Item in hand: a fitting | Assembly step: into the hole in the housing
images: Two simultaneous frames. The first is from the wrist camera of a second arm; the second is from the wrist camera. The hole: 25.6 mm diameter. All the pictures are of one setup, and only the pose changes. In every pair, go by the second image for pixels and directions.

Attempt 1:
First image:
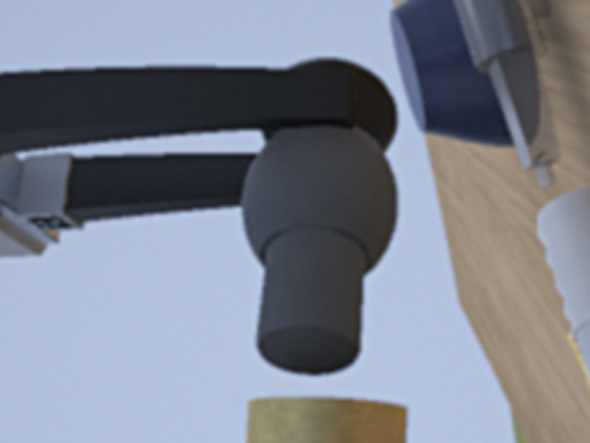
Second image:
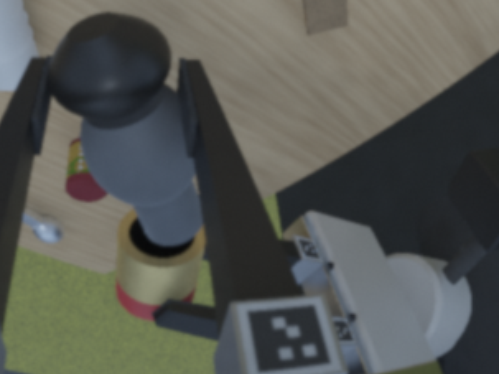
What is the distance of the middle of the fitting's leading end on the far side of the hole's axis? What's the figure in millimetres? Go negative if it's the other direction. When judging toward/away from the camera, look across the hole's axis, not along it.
-3.7
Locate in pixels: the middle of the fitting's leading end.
(175, 222)
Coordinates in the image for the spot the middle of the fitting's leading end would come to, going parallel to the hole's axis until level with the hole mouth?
(172, 241)
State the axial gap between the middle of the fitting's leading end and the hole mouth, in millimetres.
10.9 mm

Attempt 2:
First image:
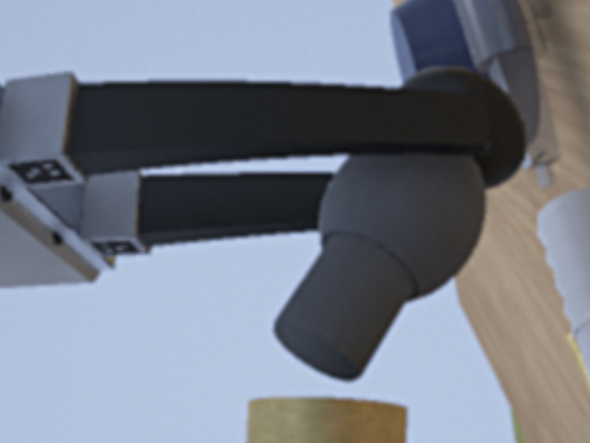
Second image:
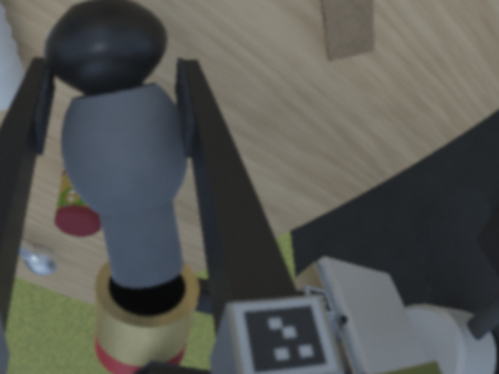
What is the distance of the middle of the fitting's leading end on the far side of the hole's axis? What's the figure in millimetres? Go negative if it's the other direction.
-3.3
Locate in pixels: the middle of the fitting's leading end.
(148, 272)
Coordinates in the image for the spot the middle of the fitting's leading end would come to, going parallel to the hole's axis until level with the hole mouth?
(146, 293)
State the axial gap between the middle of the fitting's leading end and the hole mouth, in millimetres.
11.3 mm
